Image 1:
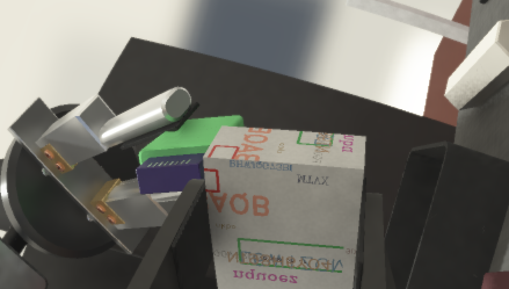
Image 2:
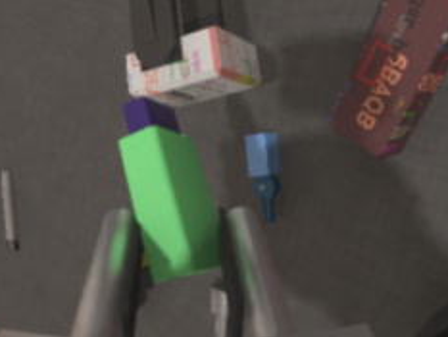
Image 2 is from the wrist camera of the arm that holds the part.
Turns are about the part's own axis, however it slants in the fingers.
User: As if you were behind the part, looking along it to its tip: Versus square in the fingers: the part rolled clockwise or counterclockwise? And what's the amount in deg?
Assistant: counterclockwise, 29°
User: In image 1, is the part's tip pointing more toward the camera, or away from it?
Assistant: toward
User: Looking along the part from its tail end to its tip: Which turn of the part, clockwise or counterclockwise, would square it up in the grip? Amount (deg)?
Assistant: clockwise, 29°
